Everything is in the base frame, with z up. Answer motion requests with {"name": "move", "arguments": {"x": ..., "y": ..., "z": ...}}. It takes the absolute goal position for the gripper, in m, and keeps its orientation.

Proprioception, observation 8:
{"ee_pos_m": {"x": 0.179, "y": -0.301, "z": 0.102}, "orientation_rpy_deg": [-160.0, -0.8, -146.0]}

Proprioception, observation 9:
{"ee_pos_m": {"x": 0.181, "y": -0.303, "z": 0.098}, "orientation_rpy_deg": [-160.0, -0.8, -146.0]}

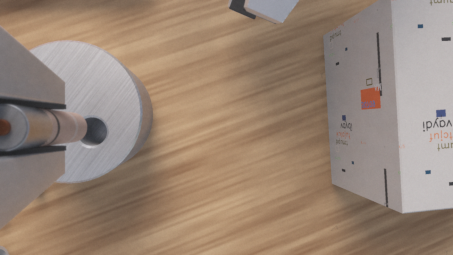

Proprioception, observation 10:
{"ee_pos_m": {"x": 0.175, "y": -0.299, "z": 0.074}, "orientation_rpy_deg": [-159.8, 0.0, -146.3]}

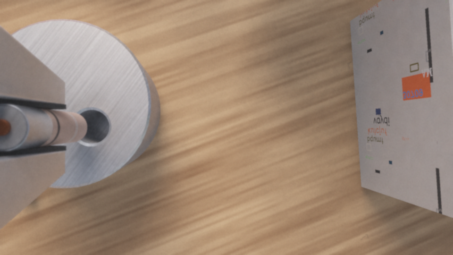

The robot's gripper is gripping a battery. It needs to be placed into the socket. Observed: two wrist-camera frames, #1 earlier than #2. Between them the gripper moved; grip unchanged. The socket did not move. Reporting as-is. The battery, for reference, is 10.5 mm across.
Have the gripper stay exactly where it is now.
{"name": "move", "arguments": {"x": 0.175, "y": -0.299, "z": 0.074}}
